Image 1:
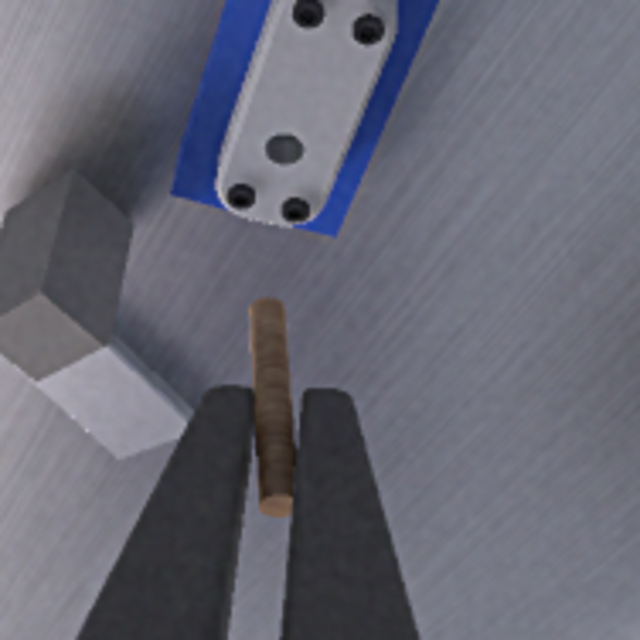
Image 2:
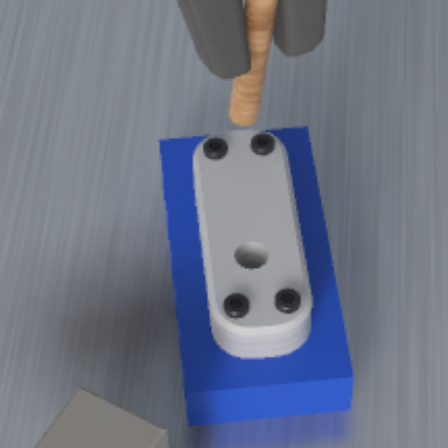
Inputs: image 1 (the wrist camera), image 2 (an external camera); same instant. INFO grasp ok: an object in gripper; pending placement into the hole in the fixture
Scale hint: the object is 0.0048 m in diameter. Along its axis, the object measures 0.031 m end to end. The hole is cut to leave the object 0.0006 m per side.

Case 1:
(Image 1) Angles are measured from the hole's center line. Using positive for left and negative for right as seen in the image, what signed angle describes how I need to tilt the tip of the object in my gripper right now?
-6°

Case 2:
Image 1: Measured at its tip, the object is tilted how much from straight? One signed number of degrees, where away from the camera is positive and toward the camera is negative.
-2°

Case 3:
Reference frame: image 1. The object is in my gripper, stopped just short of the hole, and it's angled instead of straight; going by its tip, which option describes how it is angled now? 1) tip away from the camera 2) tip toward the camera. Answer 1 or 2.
2

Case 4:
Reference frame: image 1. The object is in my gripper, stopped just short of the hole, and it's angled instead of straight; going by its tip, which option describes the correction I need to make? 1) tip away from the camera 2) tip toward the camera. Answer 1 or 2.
1

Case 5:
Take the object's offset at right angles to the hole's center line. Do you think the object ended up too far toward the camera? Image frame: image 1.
Yes

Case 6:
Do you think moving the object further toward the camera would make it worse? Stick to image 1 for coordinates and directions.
Yes

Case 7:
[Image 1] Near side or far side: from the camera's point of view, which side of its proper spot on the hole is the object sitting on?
Near side
